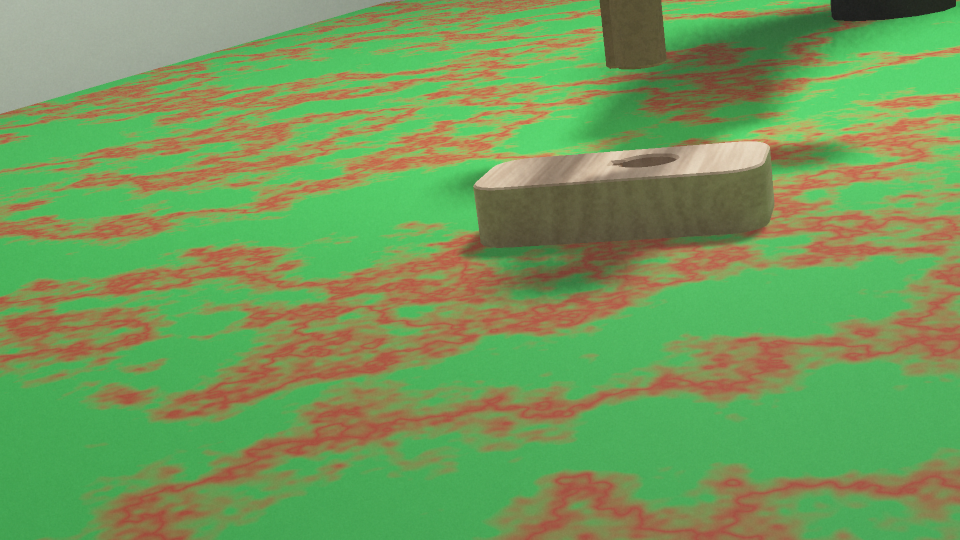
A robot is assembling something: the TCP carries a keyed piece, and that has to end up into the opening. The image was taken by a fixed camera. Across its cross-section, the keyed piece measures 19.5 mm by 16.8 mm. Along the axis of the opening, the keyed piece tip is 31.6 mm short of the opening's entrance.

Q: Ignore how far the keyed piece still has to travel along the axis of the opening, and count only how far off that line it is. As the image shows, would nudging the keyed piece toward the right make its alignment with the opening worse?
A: Yes

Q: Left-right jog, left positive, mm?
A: 1 mm

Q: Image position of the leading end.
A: (641, 65)

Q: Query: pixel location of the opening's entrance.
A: (647, 160)

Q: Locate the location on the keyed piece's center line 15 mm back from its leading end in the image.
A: (636, 19)

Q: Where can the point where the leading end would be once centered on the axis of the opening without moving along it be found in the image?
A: (637, 65)

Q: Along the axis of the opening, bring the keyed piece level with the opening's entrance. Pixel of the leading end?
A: (650, 160)
